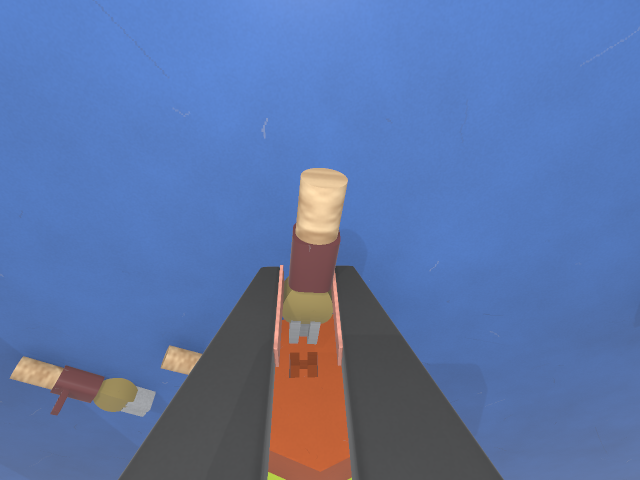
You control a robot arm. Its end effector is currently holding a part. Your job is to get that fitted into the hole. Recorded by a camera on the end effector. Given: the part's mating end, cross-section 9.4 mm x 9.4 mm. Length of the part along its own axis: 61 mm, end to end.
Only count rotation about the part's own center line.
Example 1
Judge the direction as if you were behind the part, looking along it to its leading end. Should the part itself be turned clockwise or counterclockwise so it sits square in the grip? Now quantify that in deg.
0°
